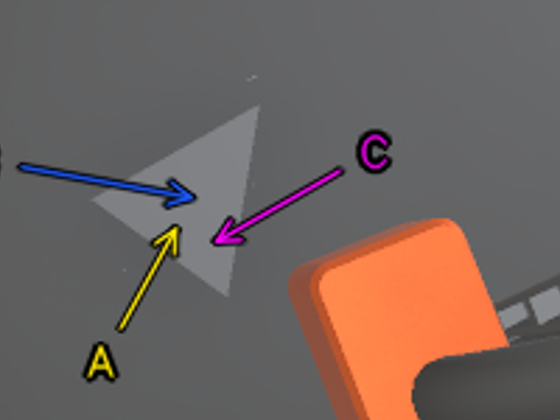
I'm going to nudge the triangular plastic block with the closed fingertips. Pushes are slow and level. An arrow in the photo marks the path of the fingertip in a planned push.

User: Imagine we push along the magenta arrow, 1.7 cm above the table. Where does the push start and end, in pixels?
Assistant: From (339, 171) to (216, 241)

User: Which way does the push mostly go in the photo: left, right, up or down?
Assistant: left

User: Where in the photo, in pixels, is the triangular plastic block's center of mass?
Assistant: (192, 199)

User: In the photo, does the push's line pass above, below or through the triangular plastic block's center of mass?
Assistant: Below it

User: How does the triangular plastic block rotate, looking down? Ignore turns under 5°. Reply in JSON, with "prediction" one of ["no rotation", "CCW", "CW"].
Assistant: {"prediction": "CW"}
